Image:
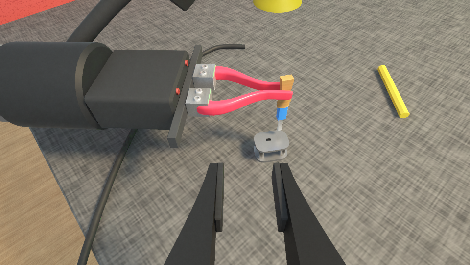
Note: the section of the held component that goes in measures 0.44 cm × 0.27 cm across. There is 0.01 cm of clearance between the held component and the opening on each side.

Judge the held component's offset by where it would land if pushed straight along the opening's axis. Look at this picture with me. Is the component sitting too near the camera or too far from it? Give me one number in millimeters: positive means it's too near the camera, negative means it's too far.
-8.0 mm

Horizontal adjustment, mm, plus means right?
-8.6 mm
